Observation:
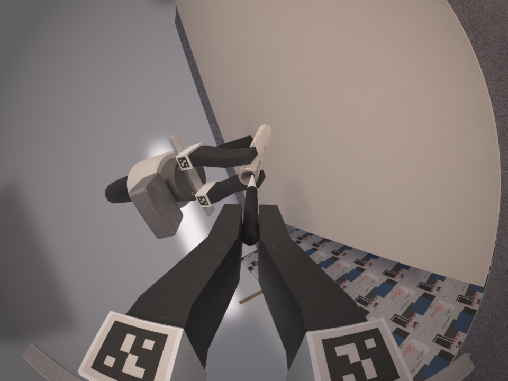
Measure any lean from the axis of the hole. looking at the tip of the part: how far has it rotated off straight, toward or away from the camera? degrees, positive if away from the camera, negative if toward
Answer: +14°

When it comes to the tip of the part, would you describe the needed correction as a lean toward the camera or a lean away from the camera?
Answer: Toward

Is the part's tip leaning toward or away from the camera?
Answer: It's leaning away from the camera.

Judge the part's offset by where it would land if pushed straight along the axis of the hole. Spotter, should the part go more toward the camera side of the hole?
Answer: No

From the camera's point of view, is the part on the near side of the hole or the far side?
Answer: The near side.

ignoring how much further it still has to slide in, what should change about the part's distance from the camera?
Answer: make it farther

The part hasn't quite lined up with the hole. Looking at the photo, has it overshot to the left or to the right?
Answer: It has overshot to the right.

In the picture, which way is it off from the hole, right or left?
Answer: right

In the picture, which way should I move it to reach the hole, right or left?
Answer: left

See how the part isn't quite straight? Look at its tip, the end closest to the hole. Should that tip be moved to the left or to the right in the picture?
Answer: Right
